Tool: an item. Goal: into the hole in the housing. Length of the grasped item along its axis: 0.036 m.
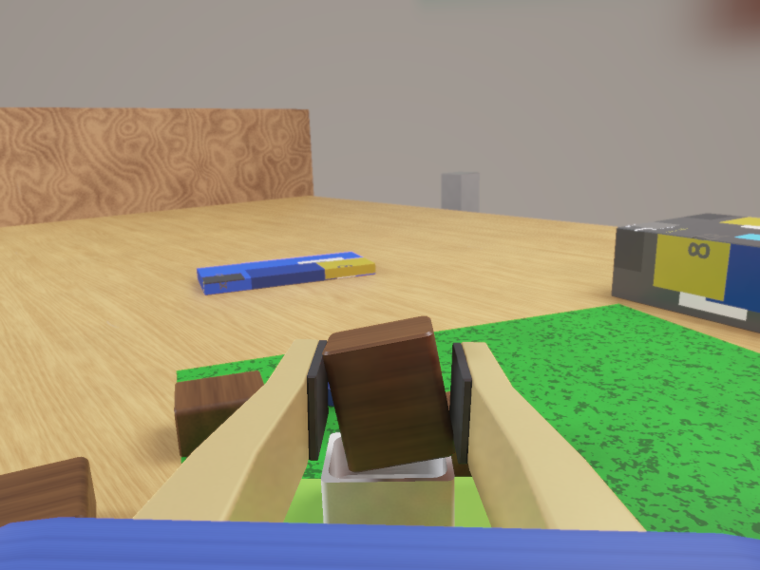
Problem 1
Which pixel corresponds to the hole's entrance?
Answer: (387, 454)
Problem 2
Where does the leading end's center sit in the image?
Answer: (402, 448)
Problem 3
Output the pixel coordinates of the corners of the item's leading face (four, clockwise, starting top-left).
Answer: (356, 442), (448, 425), (455, 455), (351, 473)
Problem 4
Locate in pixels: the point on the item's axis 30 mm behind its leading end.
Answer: (381, 351)
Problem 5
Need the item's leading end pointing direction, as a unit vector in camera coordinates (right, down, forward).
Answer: [0.20, 0.96, 0.18]
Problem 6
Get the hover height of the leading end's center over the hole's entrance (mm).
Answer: 4.9 mm
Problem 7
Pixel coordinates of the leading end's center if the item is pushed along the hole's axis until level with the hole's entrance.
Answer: (402, 463)
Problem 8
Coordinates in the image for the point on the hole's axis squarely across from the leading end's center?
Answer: (387, 440)
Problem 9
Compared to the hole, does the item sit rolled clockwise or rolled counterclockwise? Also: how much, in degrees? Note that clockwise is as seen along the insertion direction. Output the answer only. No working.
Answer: 0 degrees
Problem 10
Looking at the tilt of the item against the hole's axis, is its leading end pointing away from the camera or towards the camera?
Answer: Towards
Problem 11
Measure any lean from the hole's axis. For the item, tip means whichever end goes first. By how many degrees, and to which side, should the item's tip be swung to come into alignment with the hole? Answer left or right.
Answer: 10 degrees, left
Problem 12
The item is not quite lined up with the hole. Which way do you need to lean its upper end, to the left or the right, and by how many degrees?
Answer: To the right, 10°
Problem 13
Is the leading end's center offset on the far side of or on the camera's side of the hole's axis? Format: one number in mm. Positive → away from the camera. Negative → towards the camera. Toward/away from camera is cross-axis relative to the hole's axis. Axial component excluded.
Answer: -5.0
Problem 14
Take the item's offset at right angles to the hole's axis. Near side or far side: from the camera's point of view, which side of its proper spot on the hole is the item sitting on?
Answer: Near side
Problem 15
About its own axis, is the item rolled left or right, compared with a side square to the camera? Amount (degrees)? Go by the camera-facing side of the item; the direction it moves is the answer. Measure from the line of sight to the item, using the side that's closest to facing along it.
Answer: Left, 5 degrees
